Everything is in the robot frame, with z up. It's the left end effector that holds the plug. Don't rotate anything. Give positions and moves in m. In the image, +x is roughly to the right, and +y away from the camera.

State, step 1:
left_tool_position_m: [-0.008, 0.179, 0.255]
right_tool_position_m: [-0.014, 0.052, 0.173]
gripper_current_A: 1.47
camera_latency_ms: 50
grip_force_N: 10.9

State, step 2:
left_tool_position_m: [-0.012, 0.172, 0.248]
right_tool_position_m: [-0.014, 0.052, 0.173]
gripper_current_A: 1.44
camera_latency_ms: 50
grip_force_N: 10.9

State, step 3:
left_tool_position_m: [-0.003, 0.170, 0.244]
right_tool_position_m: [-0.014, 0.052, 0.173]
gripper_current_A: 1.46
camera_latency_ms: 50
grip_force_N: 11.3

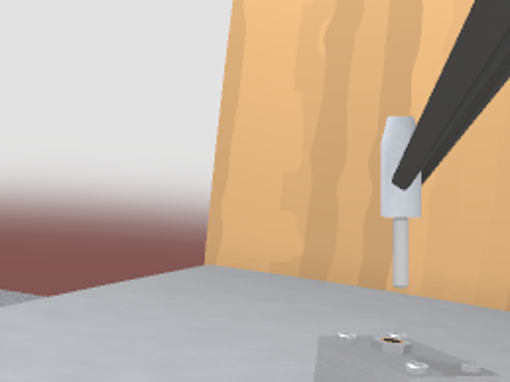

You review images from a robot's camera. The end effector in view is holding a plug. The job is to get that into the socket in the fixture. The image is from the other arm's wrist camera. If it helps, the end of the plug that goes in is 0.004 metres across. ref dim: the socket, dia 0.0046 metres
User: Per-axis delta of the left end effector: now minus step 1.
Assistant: [0.005, -0.009, -0.011]
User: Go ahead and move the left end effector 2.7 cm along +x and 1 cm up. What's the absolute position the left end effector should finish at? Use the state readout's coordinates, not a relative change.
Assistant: [0.024, 0.170, 0.254]
